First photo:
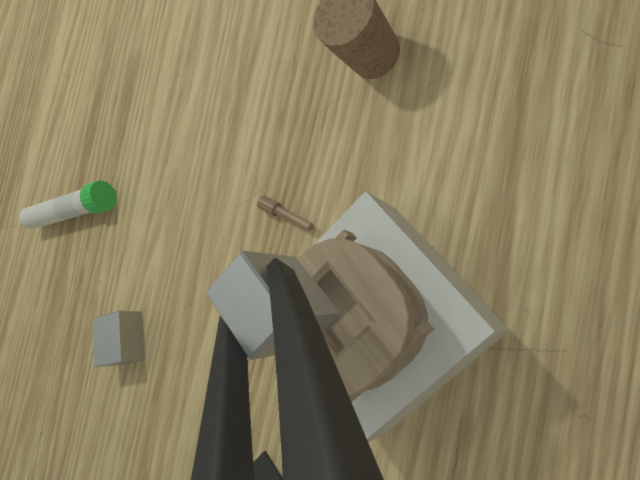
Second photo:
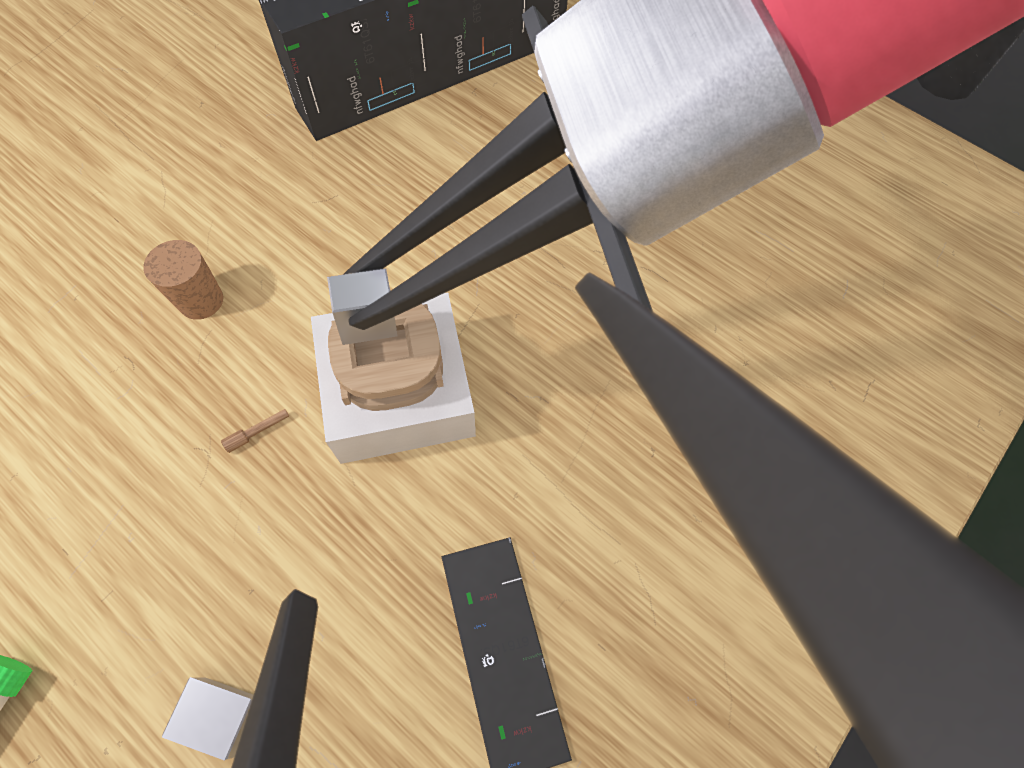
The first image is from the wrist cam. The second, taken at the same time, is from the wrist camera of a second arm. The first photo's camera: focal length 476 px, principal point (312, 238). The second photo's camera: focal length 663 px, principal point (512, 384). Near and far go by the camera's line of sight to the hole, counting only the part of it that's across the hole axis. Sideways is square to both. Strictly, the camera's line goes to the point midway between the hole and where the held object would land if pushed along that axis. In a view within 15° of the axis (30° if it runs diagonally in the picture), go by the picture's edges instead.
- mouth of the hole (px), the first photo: (330, 310)
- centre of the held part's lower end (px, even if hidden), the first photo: (301, 302)
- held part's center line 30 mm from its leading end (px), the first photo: (244, 304)
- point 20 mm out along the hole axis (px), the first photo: (300, 309)
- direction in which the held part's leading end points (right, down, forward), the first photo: [0.49, 0.09, 0.87]
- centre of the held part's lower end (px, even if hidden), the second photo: (367, 324)
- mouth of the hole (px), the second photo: (379, 343)
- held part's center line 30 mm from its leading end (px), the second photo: (359, 289)
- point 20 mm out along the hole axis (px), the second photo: (373, 322)
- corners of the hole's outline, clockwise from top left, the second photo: (351, 331), (403, 322), (408, 354), (356, 364)
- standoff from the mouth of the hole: 17.7 mm
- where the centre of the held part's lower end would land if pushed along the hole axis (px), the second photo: (373, 343)
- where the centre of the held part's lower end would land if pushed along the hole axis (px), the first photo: (327, 303)
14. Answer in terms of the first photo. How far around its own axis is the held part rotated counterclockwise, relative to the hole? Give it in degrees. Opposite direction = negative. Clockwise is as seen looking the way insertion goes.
0
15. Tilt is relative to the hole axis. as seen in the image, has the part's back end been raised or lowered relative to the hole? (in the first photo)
it's been lowered.
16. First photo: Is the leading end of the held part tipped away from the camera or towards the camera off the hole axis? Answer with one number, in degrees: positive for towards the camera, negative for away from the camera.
-1
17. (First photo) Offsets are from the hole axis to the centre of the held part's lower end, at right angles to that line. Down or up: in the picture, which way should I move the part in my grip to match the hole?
down
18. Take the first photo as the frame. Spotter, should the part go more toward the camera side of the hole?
Yes
